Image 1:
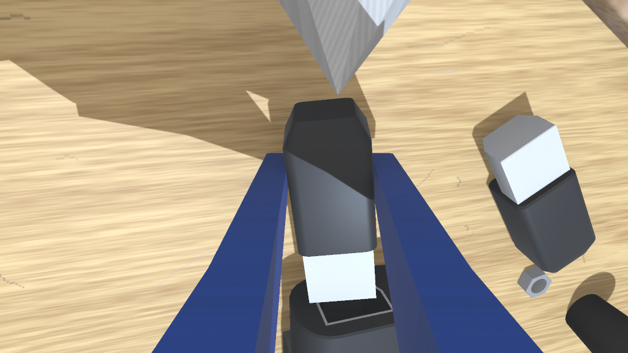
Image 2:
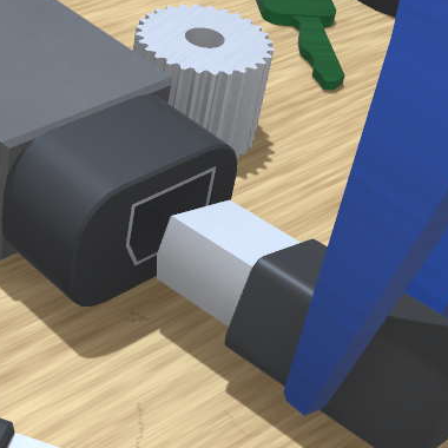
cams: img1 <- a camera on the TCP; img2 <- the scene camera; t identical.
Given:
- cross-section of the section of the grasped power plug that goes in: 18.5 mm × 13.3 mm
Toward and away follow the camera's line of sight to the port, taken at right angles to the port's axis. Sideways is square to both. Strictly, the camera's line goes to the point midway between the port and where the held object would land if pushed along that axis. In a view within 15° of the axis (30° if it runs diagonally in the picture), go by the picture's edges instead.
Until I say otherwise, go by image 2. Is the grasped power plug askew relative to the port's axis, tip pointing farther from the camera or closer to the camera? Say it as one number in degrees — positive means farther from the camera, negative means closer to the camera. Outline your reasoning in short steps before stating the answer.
If it were straight, the grasped power plug would be seen about 61° from end-on
It's seen about 65° from end-on
Its tail end leans 65 - 61 = 4° farther from the camera, so its tip points closer to the camera
=> -4

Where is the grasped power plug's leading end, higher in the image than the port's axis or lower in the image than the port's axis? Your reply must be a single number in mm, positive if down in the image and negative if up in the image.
0.8

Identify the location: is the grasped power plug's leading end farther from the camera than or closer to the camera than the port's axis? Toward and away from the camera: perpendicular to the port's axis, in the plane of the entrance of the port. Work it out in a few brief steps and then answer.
Image 2: tip at (188, 239), port at (169, 218)
Image 1: tip at (341, 284), port at (351, 300)
Let g be the gap along the axis, d the offset away from image 2's camera, and s the offset downward in image 2
s ≈ 0.8 mm
In image 2 it looks 4.9 mm out along the axis: 0.86 g + 0.51 d = 4.9
In image 1 it looks -3.1 mm across the axis (right is positive): -0.92 d + 0.4 s = -3.1
Solving: g = 3.5 mm, d = 3.7 mm
=> Farther

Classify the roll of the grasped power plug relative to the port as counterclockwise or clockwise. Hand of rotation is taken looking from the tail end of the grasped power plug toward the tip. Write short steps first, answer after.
Across its tip, its midline runs from (176, 270) to (200, 206)
Matched to the port, that would run from (183, 267) to (194, 209)
So it's rolled about 17° clockwise
=> Clockwise

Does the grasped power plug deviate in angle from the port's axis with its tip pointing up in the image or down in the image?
Down

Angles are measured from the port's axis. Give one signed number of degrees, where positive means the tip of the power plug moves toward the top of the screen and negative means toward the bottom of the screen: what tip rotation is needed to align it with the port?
5
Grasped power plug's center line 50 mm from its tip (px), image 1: (325, 125)
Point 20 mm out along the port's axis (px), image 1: (354, 242)
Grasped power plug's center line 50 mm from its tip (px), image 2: (434, 396)
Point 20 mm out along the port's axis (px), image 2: (251, 281)
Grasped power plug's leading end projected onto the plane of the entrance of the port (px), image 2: (174, 228)
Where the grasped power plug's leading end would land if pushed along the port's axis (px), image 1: (341, 294)
